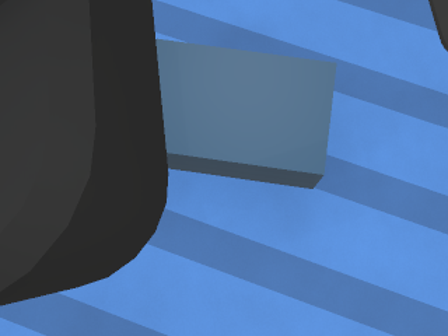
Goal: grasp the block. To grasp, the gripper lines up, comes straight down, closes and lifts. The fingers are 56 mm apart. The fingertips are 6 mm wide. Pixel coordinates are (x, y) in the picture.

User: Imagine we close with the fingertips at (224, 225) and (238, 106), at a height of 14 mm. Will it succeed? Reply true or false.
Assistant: false
